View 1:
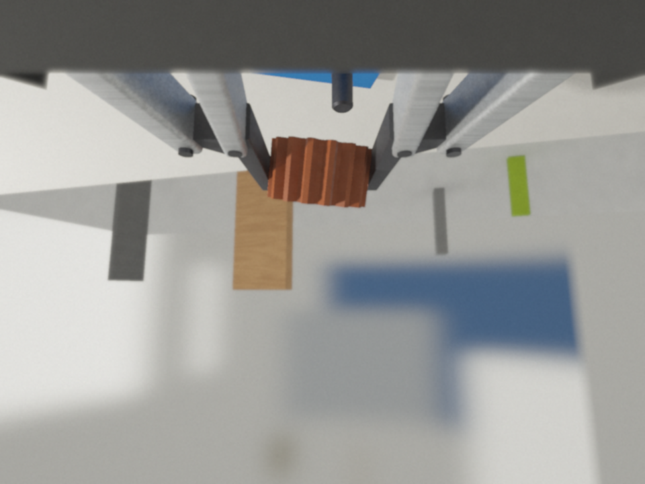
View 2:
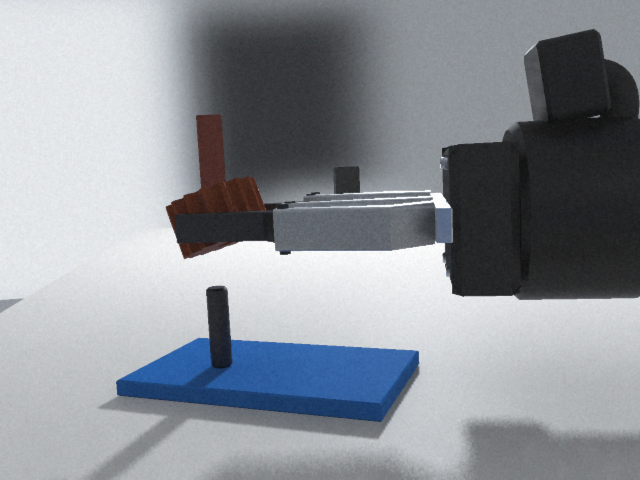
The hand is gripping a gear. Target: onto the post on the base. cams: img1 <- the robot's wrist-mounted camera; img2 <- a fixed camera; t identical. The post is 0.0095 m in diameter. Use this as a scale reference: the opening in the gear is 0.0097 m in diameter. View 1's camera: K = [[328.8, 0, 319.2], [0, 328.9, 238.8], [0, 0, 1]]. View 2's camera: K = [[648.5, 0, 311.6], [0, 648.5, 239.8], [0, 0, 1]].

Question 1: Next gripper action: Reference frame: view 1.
Swing the gear's tail end 7° right and 19° toward the camera, pivoting on its leading end. Shift the gear 8.6 mm right and 4.3 mm away from the camera. Then slide it straight on.
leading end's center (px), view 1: [322, 144]
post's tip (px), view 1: [342, 108]
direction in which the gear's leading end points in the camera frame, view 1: [0.11, -0.98, -0.18]
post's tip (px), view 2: [216, 287]
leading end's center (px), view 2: [228, 243]
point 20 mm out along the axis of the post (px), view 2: [213, 241]
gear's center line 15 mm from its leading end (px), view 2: [216, 211]
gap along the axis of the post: 18.2 mm
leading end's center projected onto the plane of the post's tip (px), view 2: [230, 283]
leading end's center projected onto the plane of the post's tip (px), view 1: [322, 103]
